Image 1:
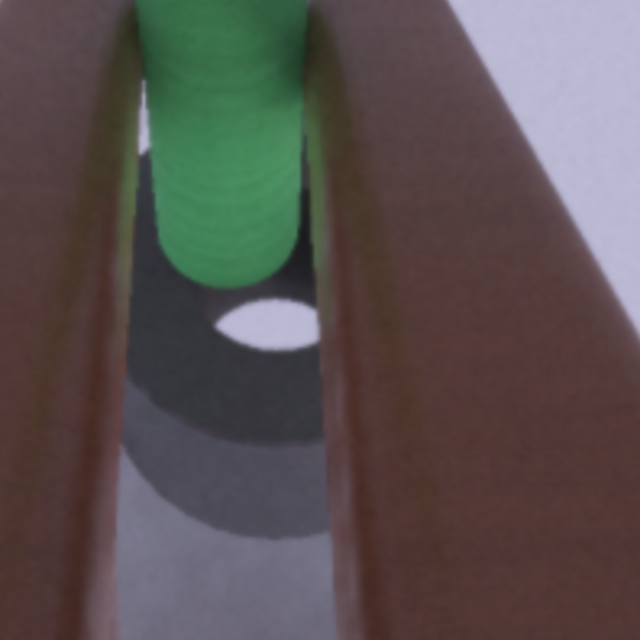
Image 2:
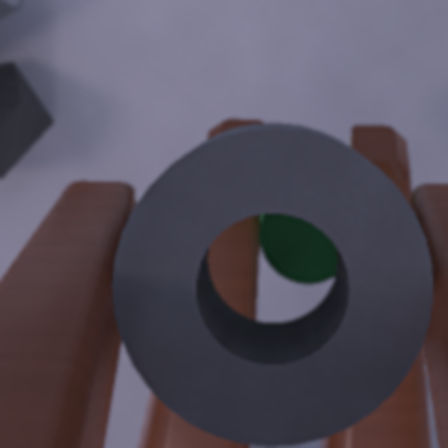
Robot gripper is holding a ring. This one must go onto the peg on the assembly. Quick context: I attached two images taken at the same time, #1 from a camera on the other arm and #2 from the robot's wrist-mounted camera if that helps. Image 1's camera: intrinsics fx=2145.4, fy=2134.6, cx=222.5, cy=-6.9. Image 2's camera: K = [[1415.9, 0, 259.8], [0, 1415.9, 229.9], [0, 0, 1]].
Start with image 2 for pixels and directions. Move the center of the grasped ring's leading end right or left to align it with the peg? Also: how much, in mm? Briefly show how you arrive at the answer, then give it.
Leading end at (272,258), peg at (308,235)
Gap along the axis ≈ 2.2 mm
Pushed straight on, it lands at (272,255)
Its miss has a component of 35.6 px left
Scale that way ≈ 10.77 px/mm
Offset = 35.6 / 10.77 = 3.3 mm
Final answer: right, 3.3 mm
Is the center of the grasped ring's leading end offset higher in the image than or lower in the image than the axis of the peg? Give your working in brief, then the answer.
Leading end at (272,258), peg at (308,235)
Gap along the axis ≈ 2.2 mm
Pushed straight on, it lands at (272,255)
Its miss has a component of 20.2 px toward the bottom of the picture
Scale that way ≈ 10.7 px/mm
Offset = 20.2 / 10.7 = 1.9 mm
Final answer: lower
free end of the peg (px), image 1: (227,223)
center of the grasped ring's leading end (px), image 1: (277,264)
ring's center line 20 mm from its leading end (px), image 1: (275,373)
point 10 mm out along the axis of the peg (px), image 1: (229,283)
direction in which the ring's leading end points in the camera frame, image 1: [-0.01, -0.51, -0.86]
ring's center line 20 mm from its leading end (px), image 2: (272,289)
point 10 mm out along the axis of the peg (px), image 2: (311,247)
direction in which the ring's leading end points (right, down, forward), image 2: [0.01, -0.10, 1.00]
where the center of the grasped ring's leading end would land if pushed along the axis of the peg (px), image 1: (277,251)
